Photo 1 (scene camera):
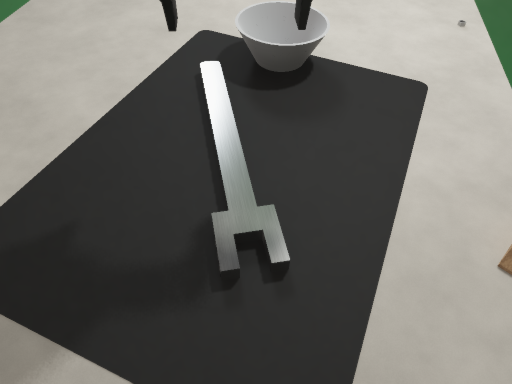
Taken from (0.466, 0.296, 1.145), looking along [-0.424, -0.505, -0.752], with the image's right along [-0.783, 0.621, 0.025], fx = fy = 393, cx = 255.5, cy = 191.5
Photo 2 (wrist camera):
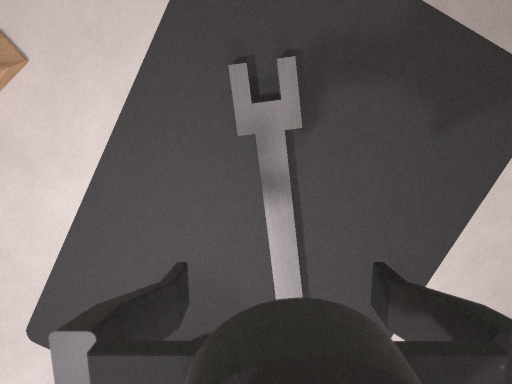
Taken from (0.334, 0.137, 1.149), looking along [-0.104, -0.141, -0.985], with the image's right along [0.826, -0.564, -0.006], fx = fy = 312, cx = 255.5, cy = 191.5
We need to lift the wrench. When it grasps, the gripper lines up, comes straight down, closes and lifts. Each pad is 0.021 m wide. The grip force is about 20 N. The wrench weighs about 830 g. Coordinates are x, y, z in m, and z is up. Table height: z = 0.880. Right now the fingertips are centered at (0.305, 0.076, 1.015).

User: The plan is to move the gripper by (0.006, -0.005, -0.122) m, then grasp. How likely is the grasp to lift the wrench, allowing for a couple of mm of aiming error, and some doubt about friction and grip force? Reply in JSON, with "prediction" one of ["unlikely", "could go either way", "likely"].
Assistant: {"prediction": "could go either way"}

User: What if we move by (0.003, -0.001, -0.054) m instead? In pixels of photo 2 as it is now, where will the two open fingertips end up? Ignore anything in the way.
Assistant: (212, 242) and (346, 242)

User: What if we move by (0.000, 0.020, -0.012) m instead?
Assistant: (169, 240) and (341, 240)

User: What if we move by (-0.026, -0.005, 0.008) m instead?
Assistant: (145, 331) and (333, 331)

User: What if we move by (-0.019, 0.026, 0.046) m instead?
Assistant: (57, 320) and (329, 320)

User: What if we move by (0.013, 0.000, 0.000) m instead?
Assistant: (212, 268) and (397, 268)

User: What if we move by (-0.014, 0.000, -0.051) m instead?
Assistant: (188, 258) and (322, 258)

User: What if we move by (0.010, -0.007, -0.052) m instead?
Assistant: (227, 245) and (362, 245)

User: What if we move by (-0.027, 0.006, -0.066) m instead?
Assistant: (172, 251) and (297, 251)
